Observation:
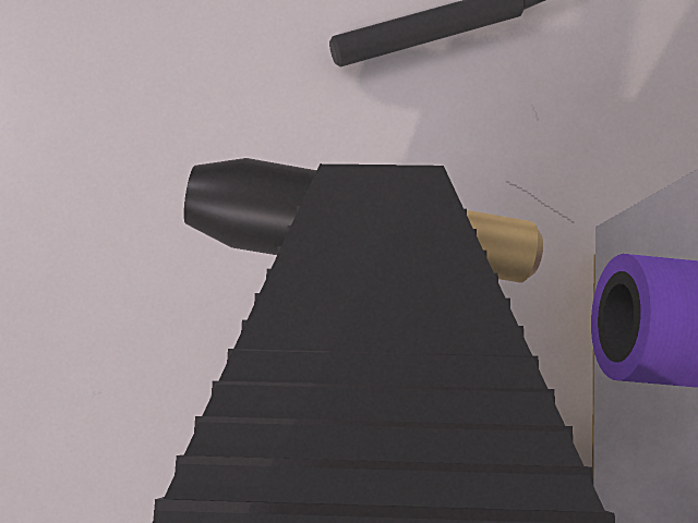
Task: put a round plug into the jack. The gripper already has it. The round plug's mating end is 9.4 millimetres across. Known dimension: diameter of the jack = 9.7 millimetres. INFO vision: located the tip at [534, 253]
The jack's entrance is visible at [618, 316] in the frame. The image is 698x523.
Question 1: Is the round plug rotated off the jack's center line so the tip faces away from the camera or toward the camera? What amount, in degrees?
1.6 deg away
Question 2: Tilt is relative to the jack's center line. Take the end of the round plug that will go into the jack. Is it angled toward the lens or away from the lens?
Away from the lens
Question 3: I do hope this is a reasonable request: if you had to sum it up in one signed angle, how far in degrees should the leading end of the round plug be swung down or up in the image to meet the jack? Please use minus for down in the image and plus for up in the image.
+4.0°
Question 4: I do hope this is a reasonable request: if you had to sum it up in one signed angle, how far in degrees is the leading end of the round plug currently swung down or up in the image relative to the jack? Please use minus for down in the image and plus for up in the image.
-4.0°
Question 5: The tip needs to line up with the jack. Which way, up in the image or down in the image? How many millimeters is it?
8 mm down
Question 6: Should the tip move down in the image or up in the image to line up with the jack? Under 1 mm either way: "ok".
Down
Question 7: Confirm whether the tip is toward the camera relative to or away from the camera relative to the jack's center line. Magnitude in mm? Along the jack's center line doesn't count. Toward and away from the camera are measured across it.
3 mm away
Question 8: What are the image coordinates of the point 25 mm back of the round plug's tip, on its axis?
[371, 225]
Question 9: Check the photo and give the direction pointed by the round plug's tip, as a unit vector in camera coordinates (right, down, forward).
[0.98, 0.16, 0.08]
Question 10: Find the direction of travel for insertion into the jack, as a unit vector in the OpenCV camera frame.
[0.99, 0.09, 0.05]
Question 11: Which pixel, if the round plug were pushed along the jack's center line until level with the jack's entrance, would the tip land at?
[613, 261]
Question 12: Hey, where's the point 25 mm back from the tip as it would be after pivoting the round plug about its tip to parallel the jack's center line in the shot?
[369, 237]
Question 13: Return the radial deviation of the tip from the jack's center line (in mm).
9
